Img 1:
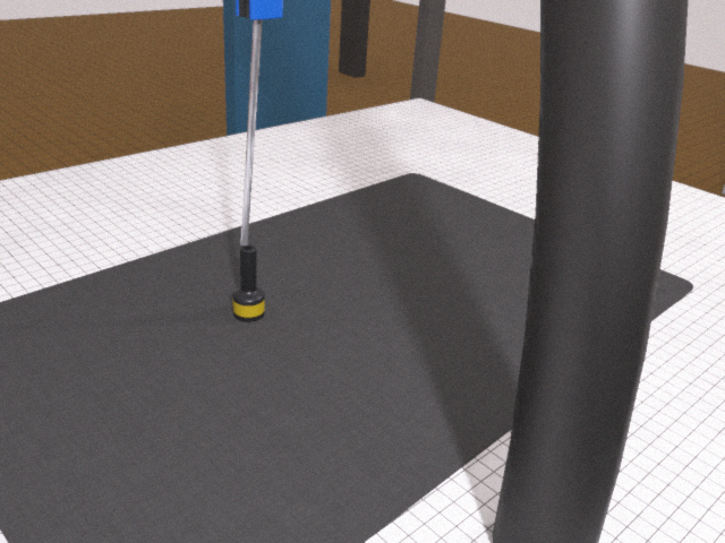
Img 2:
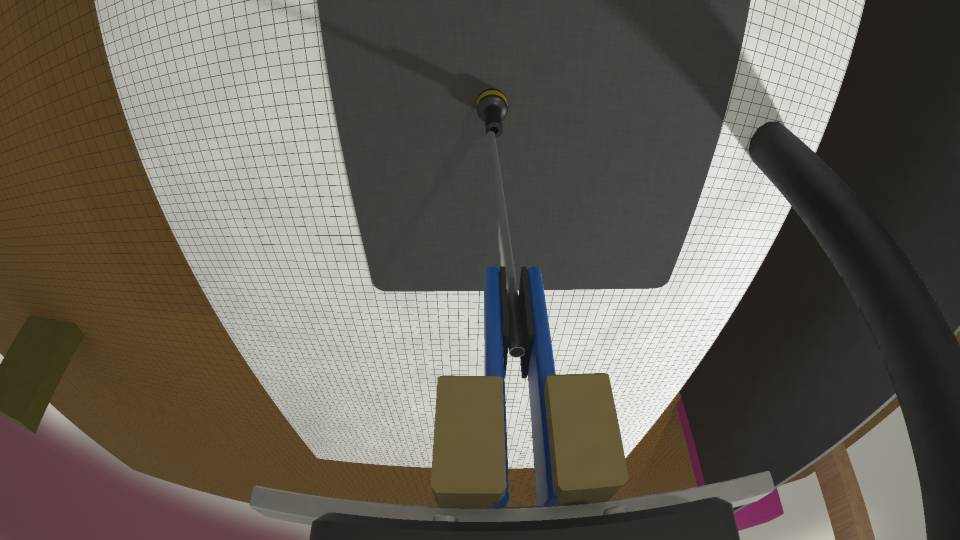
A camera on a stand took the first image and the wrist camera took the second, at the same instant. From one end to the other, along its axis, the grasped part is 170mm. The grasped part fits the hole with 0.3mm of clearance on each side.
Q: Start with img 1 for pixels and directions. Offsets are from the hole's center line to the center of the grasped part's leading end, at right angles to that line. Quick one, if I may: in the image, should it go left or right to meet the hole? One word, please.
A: right
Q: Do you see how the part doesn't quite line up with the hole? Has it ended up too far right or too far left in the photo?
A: It's ended up too far left.
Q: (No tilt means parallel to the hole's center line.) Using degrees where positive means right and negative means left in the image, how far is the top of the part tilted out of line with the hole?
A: 4°
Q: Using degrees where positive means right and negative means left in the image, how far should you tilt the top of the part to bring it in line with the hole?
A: -4°
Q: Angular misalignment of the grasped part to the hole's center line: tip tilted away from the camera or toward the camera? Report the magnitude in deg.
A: toward, 2°
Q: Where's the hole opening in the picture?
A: (248, 248)
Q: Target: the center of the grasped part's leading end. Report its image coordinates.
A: (244, 244)
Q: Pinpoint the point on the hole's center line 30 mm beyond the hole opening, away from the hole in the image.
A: (247, 206)
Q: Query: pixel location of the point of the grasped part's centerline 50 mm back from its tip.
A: (248, 172)
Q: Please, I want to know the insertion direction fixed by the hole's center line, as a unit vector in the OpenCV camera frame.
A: [-0.06, 0.87, 0.48]
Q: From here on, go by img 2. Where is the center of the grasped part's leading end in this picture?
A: (490, 134)
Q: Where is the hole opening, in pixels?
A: (494, 130)
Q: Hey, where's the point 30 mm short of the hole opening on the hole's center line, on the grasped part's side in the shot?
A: (495, 152)
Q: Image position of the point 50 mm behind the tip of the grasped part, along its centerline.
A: (495, 168)
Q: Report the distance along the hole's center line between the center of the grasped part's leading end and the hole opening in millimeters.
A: 3 mm
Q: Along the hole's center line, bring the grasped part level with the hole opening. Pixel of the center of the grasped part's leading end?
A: (490, 132)
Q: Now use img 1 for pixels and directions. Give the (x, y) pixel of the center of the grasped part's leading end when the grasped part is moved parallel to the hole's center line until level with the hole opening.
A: (244, 247)
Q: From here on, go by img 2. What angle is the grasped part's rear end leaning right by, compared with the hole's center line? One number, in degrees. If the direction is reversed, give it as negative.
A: 1
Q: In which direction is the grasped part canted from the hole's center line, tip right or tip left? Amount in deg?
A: left, 1°
